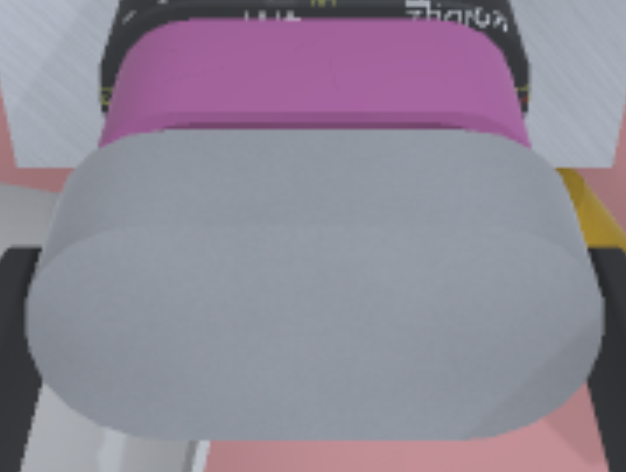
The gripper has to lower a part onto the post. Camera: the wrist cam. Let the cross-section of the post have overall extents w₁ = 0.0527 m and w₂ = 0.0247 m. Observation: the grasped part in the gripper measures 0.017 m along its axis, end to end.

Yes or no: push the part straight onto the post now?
Yes. It's lined up and straight, so slide it straight on.

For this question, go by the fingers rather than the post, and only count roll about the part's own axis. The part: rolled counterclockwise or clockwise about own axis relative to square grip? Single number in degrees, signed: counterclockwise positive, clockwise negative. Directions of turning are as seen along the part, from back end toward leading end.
0

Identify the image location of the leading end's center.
(314, 240)

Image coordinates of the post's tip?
(314, 200)

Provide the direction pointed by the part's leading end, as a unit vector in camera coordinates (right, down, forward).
[0.00, -0.62, 0.78]

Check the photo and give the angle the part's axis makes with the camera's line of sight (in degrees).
39 degrees

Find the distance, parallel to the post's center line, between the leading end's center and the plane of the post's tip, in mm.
7.6 mm

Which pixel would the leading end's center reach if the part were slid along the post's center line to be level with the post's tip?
(314, 200)
